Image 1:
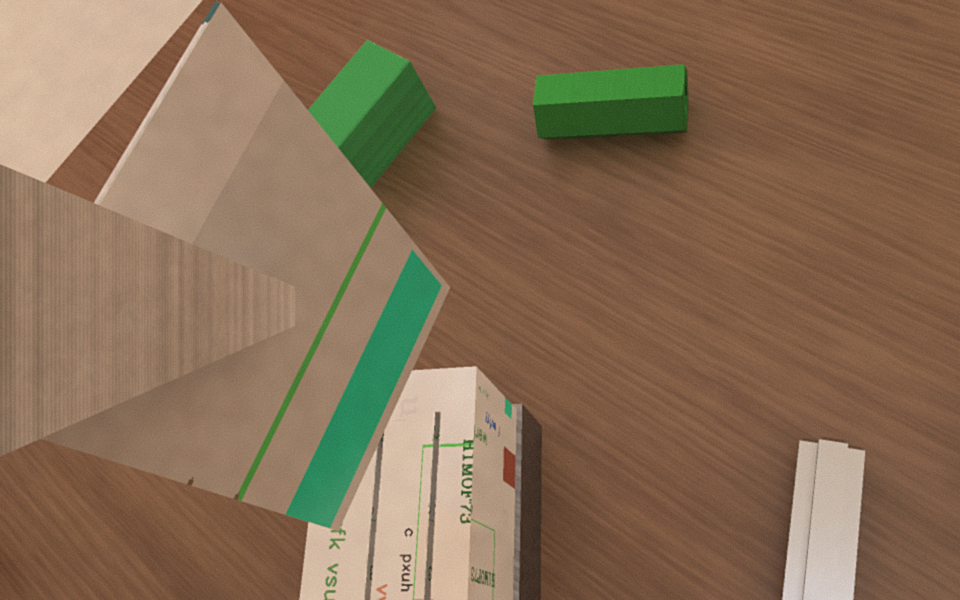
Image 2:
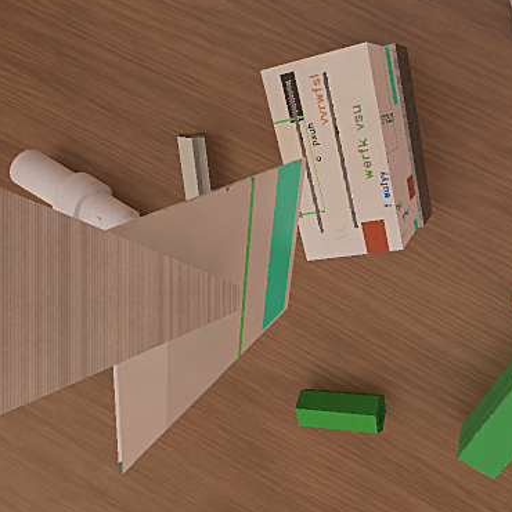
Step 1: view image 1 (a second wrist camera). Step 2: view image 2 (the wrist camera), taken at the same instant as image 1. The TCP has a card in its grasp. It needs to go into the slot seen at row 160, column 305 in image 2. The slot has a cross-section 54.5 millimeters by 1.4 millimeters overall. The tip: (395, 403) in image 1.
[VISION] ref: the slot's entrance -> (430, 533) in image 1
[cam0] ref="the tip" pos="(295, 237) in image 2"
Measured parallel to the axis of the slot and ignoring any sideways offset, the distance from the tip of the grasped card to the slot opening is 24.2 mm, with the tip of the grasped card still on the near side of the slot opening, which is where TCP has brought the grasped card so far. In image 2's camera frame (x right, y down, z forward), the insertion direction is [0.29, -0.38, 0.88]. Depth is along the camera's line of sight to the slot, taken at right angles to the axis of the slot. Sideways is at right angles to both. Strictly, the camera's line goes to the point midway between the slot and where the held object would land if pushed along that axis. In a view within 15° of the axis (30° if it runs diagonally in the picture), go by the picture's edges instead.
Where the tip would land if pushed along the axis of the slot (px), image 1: (435, 432)

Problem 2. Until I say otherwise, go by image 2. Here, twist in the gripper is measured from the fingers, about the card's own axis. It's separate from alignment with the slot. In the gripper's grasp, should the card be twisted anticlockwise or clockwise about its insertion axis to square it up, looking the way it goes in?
Anticlockwise

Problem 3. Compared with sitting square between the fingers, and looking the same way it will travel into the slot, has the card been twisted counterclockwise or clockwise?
clockwise
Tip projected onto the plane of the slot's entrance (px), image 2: (320, 219)
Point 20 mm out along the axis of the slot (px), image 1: (395, 519)

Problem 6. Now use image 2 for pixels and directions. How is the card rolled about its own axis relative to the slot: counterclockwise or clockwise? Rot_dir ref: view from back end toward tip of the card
Clockwise

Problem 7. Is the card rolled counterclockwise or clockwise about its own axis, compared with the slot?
Clockwise
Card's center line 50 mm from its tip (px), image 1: (268, 312)
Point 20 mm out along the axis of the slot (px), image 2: (283, 169)
